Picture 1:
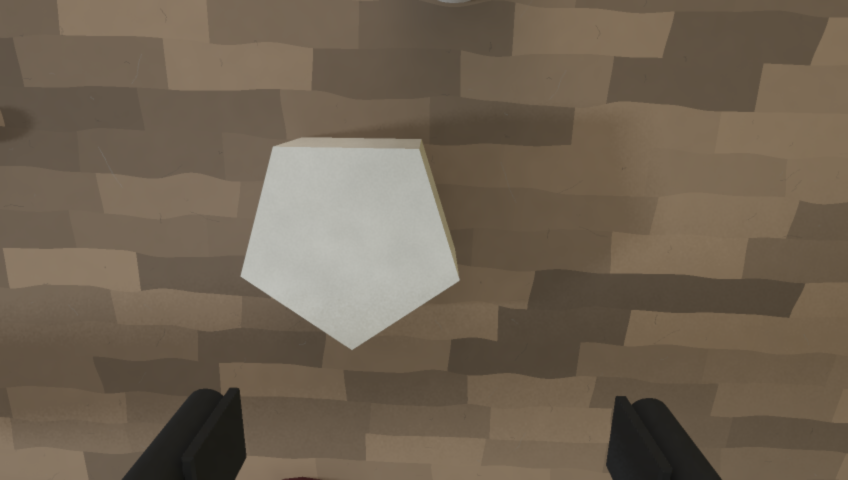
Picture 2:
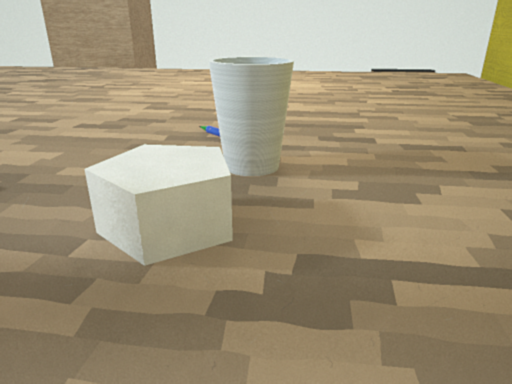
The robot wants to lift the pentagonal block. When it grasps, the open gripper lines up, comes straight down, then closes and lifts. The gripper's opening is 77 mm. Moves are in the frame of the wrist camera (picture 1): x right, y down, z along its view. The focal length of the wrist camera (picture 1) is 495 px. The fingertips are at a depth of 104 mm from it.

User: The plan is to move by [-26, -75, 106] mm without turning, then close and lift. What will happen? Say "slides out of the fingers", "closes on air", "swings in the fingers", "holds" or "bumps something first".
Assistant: holds

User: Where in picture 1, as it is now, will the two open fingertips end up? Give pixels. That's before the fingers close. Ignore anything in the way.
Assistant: [273, 154] and [454, 157]

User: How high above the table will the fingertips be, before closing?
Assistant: 12 mm
